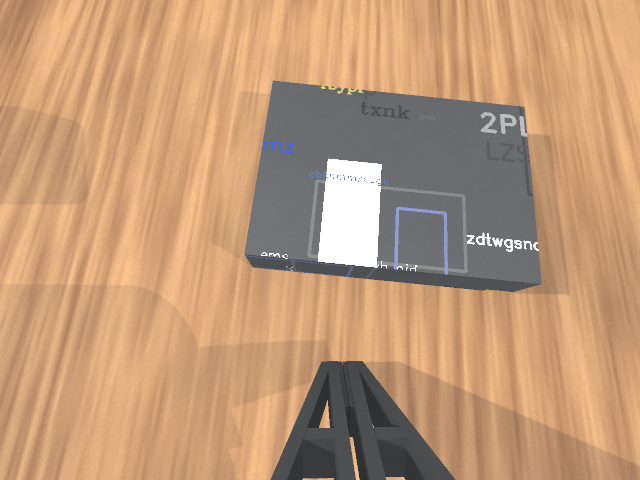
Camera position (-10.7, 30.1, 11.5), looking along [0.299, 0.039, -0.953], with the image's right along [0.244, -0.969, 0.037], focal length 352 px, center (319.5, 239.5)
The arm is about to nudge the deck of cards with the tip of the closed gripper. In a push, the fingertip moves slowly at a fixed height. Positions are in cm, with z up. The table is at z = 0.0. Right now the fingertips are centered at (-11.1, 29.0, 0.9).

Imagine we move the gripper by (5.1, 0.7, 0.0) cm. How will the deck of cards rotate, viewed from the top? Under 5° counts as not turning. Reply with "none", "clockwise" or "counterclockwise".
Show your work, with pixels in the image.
The push goes from (341, 374) to (355, 208).
In the image, it goes mostly up.
The center of mass is at (390, 186).
The push's line passes left of the center of mass.
Pushing up, left of the center of mass, turns it clockwise.
Answer: clockwise

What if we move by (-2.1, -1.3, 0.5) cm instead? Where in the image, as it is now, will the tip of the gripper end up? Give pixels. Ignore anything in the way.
(376, 475)
